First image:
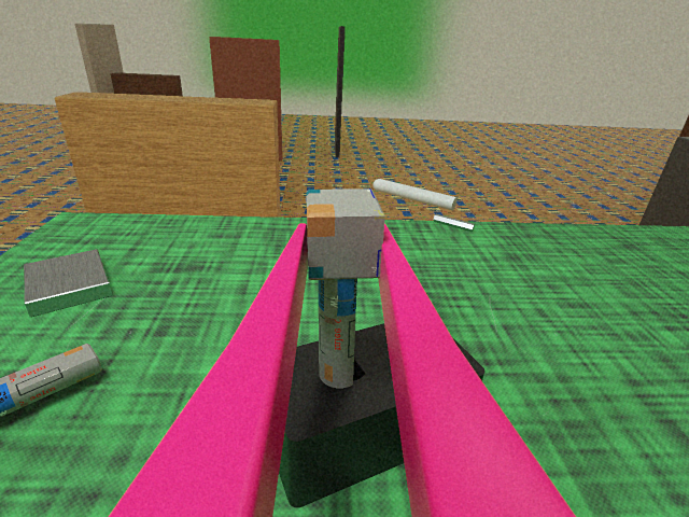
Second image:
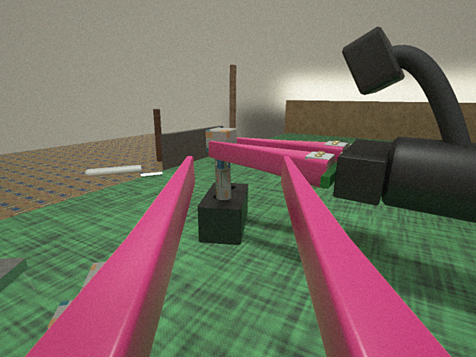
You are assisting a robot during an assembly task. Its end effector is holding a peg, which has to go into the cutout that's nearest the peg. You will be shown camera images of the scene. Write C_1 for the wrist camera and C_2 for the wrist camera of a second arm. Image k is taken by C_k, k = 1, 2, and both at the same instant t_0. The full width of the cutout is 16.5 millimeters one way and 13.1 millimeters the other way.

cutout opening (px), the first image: [346, 365]
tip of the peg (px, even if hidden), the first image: [339, 374]
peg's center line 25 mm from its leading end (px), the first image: [340, 323]
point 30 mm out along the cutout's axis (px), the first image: [350, 305]
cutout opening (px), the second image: [221, 196]
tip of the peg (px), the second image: [223, 198]
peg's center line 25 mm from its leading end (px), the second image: [222, 175]
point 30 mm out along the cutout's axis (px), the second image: [220, 169]
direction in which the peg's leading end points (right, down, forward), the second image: [0.02, 0.96, 0.29]
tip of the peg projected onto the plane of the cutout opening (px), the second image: [223, 198]
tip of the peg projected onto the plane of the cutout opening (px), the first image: [339, 375]

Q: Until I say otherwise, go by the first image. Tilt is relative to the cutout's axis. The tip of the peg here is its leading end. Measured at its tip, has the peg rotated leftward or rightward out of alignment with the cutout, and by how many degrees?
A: Rightward, 2°

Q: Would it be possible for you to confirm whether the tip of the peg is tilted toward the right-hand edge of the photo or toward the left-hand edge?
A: It is tilted toward the right-hand edge.

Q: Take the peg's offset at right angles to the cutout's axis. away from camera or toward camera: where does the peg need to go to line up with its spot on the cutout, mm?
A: away from camera, 5.6 mm

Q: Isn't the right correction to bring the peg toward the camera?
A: No

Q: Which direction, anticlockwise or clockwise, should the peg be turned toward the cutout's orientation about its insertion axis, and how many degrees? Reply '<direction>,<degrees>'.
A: anticlockwise,20

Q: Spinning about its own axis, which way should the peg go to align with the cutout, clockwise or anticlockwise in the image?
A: It should go anticlockwise.
